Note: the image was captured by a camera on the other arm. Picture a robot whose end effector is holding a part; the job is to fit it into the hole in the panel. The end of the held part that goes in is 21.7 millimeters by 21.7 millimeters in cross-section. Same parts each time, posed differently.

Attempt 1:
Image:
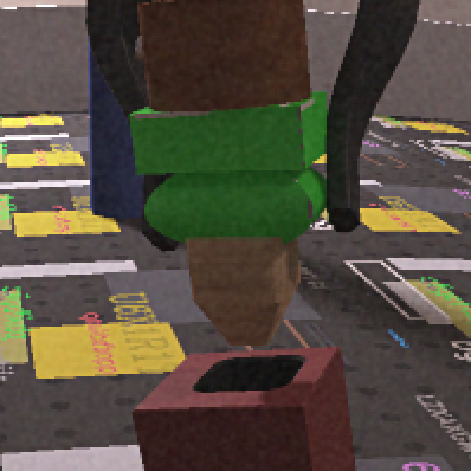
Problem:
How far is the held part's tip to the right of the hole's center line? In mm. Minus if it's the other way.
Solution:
1.7
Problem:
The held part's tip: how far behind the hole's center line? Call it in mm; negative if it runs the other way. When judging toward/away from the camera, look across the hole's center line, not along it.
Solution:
-2.6
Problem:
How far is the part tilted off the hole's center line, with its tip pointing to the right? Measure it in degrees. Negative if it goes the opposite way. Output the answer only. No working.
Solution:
-4
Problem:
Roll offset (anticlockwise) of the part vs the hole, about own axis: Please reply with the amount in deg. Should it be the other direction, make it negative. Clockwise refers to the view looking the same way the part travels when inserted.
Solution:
0

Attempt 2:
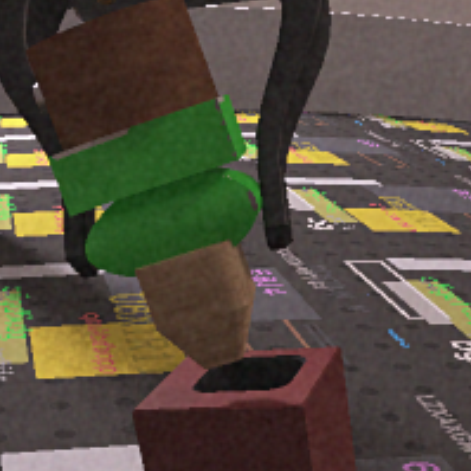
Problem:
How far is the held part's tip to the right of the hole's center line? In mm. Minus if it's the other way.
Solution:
-5.3
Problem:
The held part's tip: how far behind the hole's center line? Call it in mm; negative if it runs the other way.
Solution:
-12.2
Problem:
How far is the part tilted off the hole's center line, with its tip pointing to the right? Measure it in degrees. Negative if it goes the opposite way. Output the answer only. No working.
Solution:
9
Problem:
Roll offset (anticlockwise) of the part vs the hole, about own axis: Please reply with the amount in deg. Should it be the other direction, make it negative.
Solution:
13

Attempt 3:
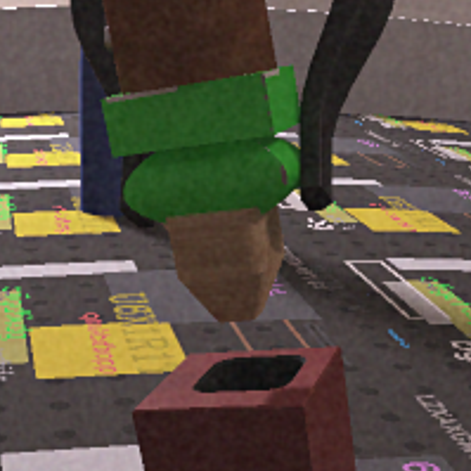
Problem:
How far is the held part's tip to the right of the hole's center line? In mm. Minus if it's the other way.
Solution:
0.0
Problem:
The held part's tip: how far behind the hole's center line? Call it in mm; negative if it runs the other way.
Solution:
0.0
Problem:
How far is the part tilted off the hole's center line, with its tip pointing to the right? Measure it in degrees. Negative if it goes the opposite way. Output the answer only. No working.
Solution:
0
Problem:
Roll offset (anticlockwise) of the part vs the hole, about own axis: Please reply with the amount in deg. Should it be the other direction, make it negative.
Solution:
0

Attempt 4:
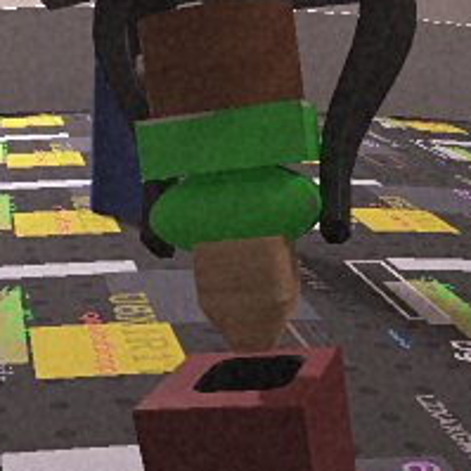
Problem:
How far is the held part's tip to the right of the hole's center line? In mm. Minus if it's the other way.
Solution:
2.4
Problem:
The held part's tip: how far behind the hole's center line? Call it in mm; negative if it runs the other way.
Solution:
-2.6
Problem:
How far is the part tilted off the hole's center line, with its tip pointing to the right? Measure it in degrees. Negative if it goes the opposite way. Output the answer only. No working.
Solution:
-3
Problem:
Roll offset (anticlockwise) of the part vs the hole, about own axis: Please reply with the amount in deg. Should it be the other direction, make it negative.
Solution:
7
